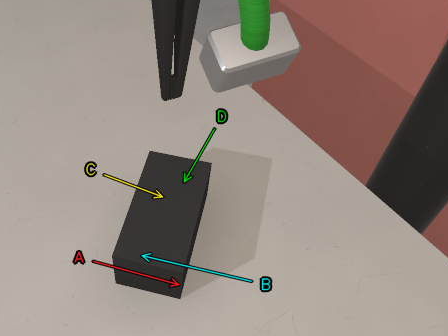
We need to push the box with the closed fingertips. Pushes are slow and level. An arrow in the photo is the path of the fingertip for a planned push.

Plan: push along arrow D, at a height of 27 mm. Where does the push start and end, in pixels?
From (214, 128) to (184, 181)

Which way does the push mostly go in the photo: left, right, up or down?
down

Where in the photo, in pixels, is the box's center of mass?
(164, 222)

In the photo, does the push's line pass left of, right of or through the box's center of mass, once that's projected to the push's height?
Through it

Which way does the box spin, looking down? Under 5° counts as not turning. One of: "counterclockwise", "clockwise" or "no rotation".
no rotation
